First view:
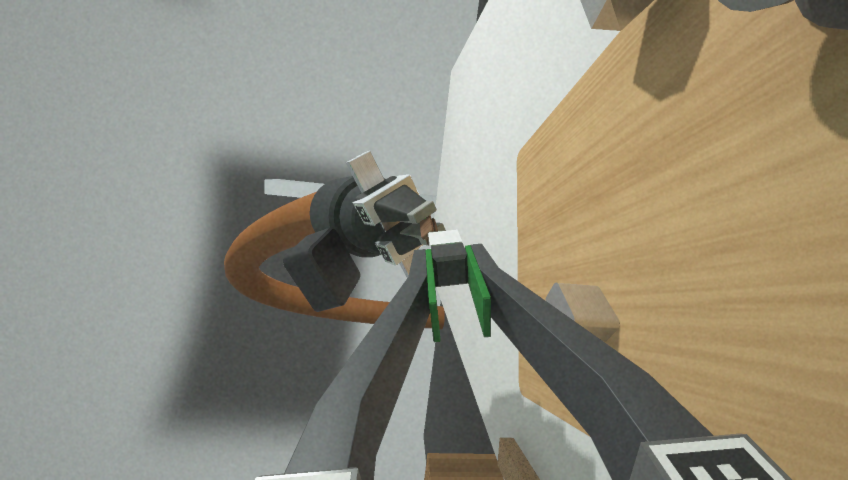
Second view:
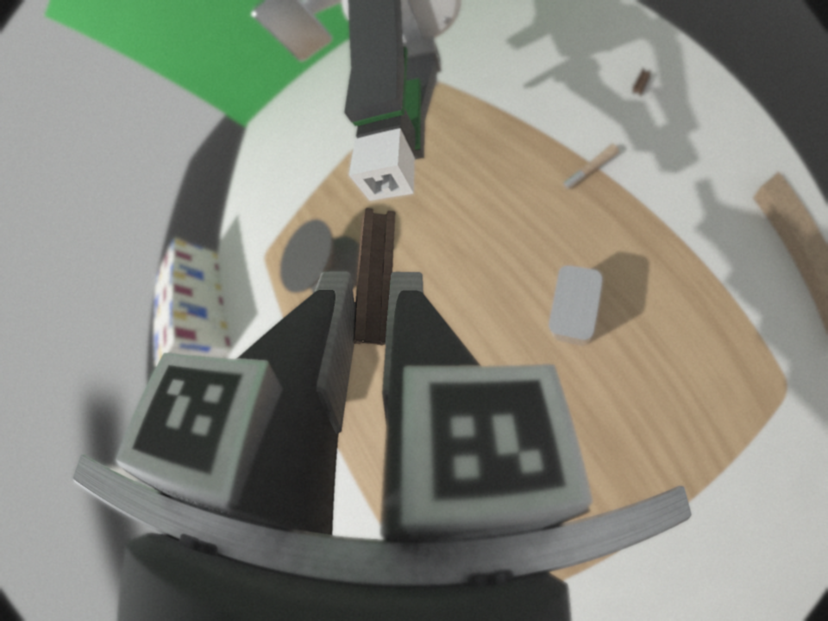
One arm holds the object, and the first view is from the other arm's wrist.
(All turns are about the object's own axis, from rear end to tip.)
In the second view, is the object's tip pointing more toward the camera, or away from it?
away

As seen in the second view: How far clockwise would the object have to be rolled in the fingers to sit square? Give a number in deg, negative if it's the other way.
-14

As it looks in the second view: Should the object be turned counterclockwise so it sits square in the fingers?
yes

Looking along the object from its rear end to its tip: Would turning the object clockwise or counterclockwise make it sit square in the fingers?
counterclockwise

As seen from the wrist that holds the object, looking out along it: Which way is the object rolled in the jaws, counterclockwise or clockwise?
clockwise
